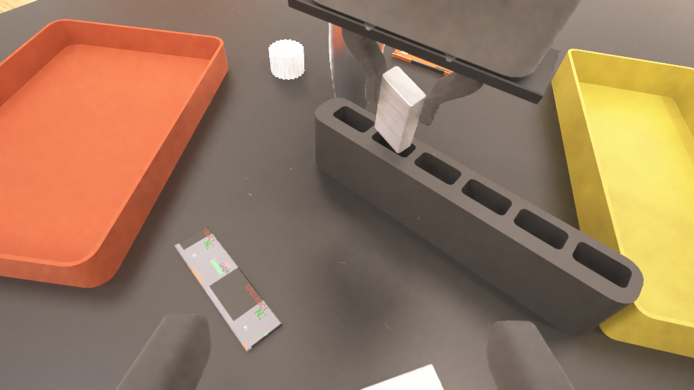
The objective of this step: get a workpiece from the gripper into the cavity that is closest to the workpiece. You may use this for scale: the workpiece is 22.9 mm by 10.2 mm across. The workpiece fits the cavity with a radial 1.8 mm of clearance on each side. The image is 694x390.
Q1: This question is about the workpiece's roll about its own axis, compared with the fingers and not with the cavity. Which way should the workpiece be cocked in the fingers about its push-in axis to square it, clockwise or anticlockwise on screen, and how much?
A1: anticlockwise, 27°
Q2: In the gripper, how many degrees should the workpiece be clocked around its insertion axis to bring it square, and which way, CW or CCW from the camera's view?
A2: 27° CCW
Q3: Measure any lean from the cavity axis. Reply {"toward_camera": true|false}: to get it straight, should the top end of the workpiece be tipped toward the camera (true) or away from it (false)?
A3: {"toward_camera": false}
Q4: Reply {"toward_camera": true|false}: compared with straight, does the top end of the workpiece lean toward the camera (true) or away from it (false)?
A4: {"toward_camera": true}
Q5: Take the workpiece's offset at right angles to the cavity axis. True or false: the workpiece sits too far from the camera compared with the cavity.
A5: False
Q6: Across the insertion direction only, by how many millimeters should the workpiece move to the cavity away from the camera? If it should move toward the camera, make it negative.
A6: +3 mm
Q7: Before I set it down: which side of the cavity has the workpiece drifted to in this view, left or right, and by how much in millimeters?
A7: Left, 1 millimeter
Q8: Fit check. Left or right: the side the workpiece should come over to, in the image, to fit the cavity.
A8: Right
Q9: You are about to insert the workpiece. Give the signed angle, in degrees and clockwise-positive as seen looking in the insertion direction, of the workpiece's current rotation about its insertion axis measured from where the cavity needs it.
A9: +13°
